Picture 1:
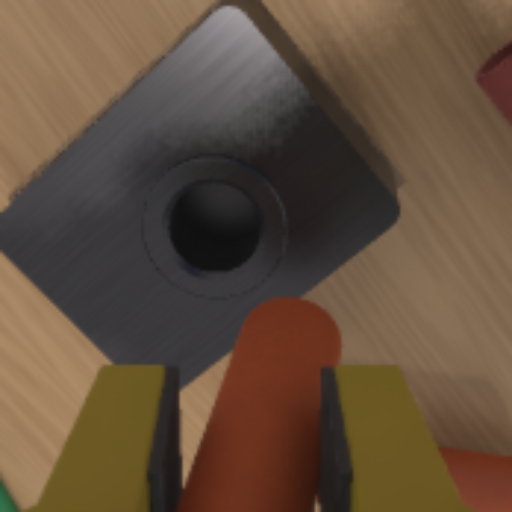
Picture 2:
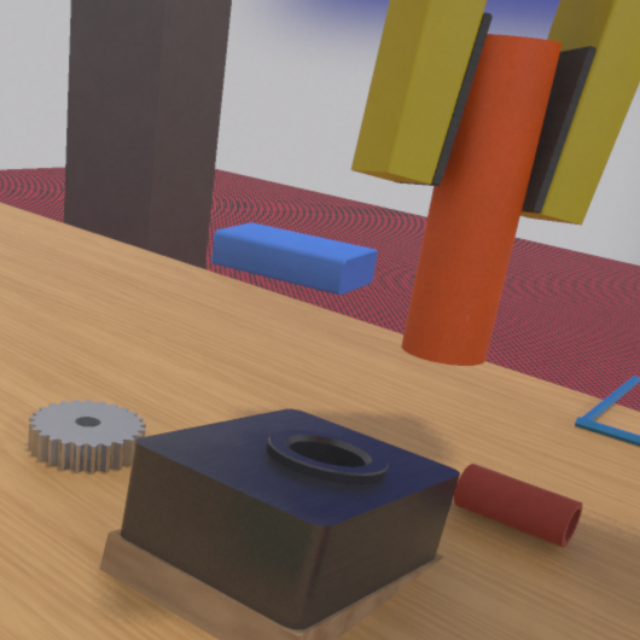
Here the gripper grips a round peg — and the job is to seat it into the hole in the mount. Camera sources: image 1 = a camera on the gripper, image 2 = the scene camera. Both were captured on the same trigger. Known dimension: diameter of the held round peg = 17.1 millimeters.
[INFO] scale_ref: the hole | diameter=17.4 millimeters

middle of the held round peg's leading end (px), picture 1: (290, 343)
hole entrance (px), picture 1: (213, 230)
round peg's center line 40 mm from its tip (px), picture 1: (254, 480)
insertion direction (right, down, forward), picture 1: [0.07, -0.47, 0.88]
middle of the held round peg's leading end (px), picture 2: (442, 352)
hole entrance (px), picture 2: (328, 450)
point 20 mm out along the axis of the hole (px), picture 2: (349, 364)
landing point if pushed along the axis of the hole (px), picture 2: (409, 474)
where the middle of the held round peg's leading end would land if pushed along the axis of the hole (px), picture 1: (295, 284)
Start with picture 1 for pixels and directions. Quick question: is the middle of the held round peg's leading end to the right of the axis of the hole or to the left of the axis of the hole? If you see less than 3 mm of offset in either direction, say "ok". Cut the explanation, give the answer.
right
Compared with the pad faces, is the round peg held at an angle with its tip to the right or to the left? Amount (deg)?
right, 9°
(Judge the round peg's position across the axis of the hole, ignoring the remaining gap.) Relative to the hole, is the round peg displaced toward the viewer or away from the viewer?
Away from the viewer
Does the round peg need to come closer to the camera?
Yes.
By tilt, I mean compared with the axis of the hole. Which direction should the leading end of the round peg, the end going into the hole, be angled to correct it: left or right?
left
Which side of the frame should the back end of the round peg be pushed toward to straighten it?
Right
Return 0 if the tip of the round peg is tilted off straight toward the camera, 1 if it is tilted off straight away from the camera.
0
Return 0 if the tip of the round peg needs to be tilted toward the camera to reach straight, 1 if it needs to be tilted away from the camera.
1
